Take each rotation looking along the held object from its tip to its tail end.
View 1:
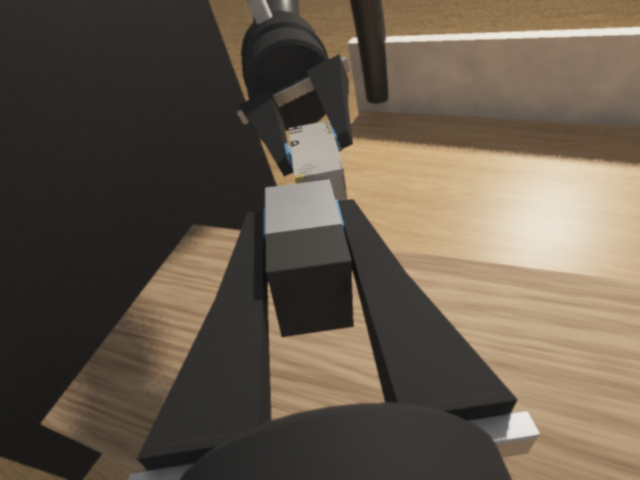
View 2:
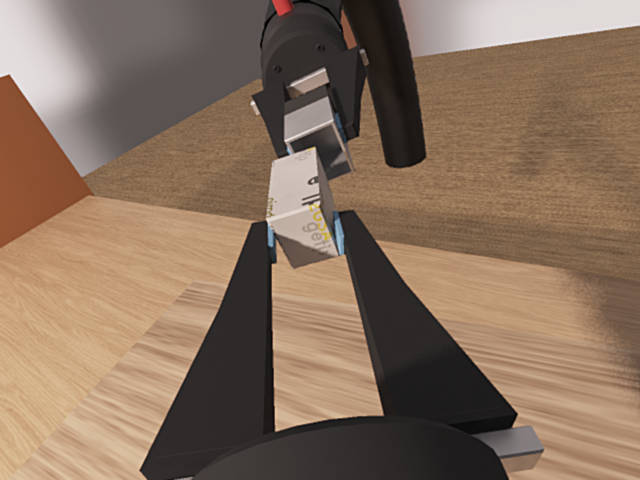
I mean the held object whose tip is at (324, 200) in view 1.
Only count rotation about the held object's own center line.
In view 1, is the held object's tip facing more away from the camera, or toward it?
Toward
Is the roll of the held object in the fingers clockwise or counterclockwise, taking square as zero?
Clockwise
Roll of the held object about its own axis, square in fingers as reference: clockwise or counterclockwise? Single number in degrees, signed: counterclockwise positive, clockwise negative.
-14
